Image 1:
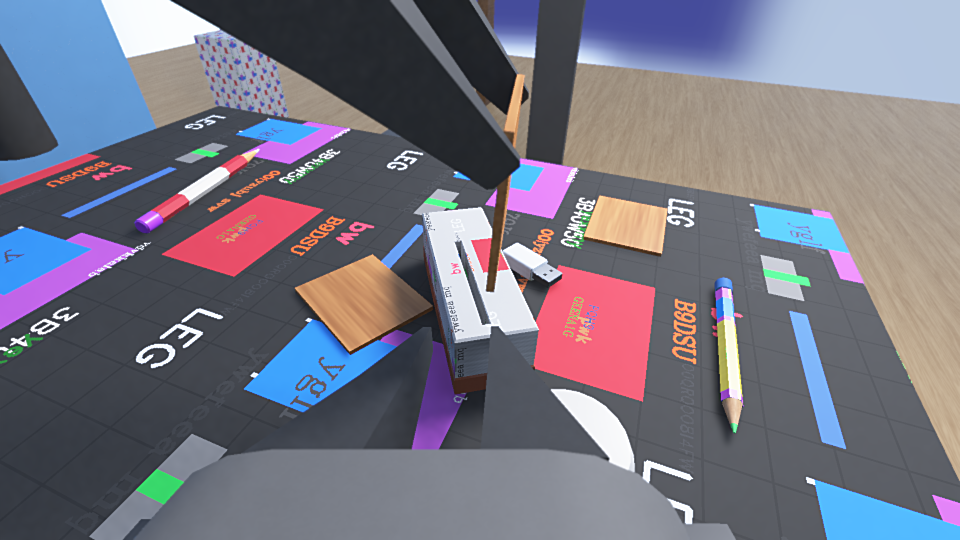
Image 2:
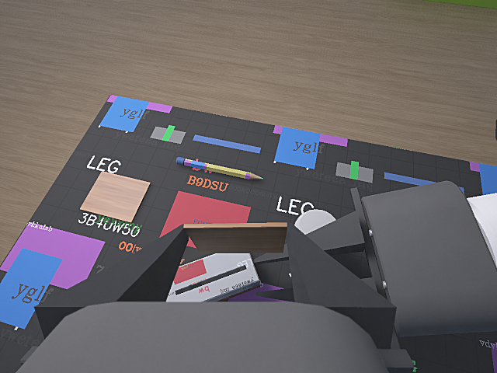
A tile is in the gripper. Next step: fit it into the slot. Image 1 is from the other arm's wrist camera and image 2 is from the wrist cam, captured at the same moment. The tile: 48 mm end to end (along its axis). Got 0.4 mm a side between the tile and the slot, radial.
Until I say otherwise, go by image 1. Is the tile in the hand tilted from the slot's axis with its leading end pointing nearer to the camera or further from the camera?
Nearer
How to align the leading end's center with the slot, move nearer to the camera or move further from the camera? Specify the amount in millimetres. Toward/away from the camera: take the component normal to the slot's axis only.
Further, 27.1 mm
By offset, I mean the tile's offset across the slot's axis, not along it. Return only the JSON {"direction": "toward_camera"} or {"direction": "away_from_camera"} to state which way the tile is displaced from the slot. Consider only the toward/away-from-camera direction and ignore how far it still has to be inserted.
{"direction": "toward_camera"}
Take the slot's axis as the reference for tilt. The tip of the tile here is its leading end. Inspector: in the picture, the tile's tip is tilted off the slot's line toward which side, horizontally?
Left
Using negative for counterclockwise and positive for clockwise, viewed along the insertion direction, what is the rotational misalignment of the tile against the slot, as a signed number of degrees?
+20°
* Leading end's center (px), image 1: (498, 239)
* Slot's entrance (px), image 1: (470, 277)
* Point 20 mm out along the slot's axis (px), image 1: (470, 240)
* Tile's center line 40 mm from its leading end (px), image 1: (512, 125)
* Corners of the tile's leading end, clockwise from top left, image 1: (501, 201), (508, 201), (494, 293), (485, 292)
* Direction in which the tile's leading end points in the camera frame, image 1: [-0.08, 0.81, 0.59]
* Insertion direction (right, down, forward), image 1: [-0.02, 0.79, 0.61]
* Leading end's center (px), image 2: (241, 251)
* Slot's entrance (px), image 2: (211, 279)
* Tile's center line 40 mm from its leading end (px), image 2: (236, 230)
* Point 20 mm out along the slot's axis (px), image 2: (207, 275)
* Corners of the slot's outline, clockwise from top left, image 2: (175, 291), (245, 265), (246, 268), (176, 295)
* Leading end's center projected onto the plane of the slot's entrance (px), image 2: (243, 263)
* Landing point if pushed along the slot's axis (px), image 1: (494, 320)
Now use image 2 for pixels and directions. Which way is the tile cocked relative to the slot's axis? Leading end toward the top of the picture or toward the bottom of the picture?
Down
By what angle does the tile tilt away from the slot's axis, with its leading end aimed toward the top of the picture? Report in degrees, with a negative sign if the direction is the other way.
-3
